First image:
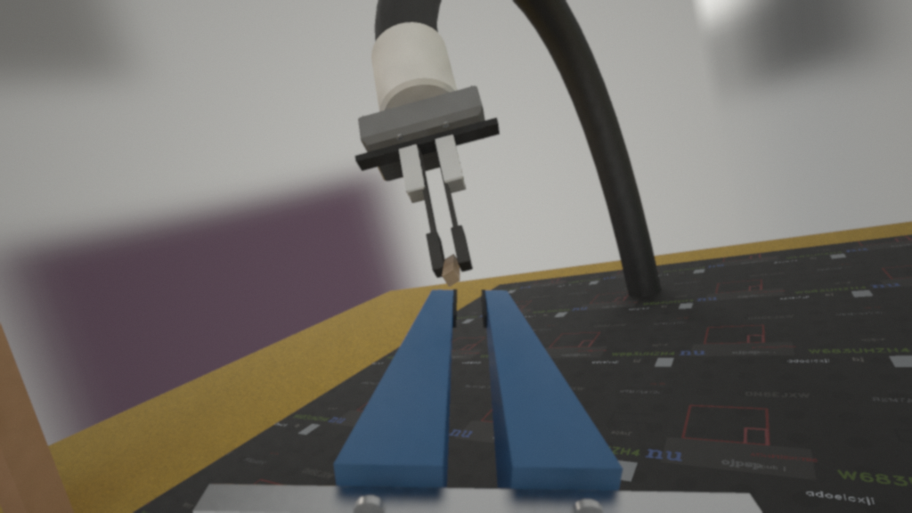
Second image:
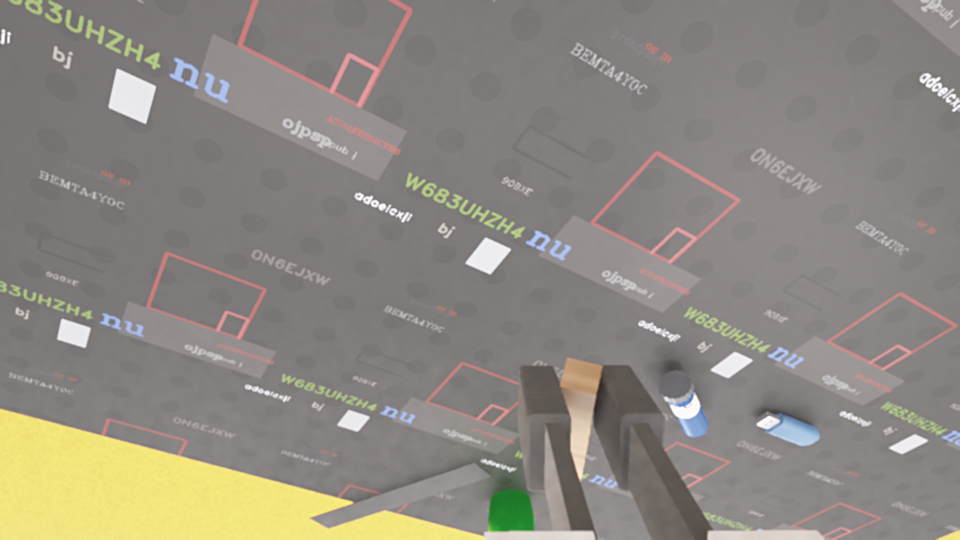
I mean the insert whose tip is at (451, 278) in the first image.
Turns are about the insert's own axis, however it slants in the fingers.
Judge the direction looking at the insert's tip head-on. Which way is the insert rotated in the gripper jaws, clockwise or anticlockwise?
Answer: Anticlockwise
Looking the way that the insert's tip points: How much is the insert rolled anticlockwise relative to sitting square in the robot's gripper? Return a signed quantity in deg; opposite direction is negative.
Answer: -18
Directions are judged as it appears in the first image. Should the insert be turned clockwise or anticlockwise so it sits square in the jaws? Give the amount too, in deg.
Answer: 18° clockwise
